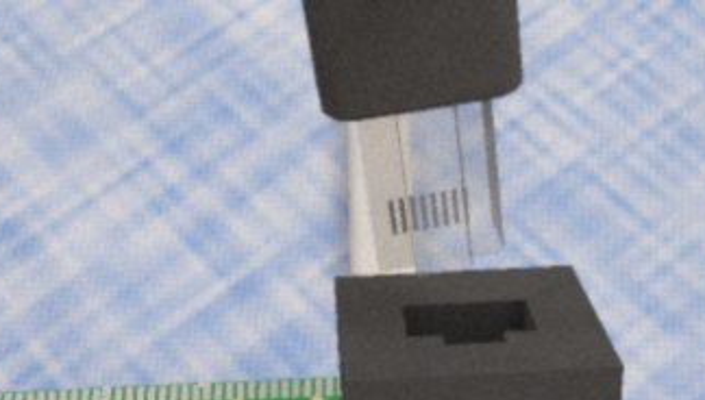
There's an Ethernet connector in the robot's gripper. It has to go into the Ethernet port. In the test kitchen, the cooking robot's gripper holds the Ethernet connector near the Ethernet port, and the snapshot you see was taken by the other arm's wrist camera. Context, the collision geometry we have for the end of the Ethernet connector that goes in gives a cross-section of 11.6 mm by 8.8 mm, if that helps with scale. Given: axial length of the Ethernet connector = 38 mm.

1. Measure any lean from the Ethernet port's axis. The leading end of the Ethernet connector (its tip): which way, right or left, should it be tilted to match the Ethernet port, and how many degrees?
Left, 6°
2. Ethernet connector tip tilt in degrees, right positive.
6
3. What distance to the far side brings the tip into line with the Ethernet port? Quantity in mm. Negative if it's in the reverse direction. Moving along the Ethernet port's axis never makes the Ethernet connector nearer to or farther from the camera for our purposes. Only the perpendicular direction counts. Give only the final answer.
1
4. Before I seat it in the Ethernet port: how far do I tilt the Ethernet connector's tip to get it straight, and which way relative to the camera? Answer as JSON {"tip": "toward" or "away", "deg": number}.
{"tip": "toward", "deg": 5}
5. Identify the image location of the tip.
(437, 247)
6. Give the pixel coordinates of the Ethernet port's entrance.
(468, 317)
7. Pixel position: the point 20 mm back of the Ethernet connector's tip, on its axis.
(410, 28)
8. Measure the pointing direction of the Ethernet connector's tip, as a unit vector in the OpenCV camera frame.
[0.11, 0.79, 0.61]
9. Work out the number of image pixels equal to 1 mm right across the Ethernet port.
10.4
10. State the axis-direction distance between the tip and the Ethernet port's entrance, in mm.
7 mm
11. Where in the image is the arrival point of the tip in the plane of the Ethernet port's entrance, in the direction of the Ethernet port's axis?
(438, 320)
